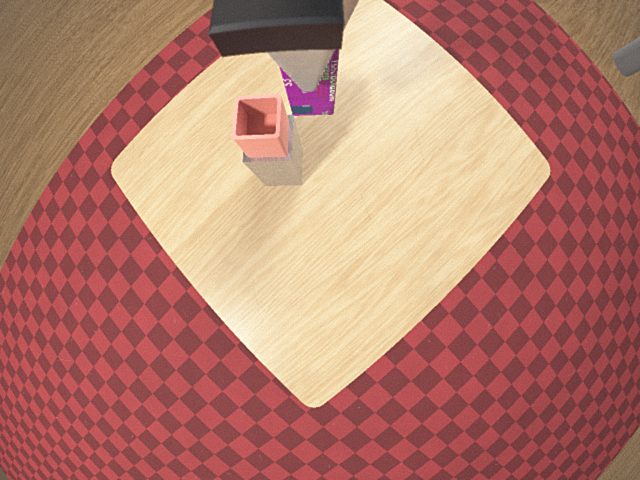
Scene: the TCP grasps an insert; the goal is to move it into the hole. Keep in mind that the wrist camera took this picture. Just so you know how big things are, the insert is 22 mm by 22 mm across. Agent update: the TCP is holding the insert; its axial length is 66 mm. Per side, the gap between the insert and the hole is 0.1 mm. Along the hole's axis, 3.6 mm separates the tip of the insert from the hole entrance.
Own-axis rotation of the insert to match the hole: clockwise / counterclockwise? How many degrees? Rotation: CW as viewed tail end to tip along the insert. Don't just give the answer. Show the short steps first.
Across its tip, its midline runs from [292, 97] to [333, 96]
Matched to the hole, that would run from [292, 96] to [333, 96]
So it's rolled about 2° counterclockwise
Final answer: 2° clockwise

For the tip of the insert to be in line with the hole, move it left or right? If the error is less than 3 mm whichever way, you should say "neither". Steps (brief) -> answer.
Tip at [312, 96], hole at [256, 116]
Gap along the axis ≈ 3.6 mm
Pushed straight in, it lands at [313, 99]
Its miss has a component of 59.2 px right
Scale that way ≈ 1.85 px/mm
Offset = 59.2 / 1.85 = 32.0 mm
Final answer: Left

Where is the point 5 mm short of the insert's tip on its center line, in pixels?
[312, 92]

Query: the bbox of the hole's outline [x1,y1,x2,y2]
[235, 97, 277, 136]

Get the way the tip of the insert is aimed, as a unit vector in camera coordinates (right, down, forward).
[0.01, -0.03, 1.00]
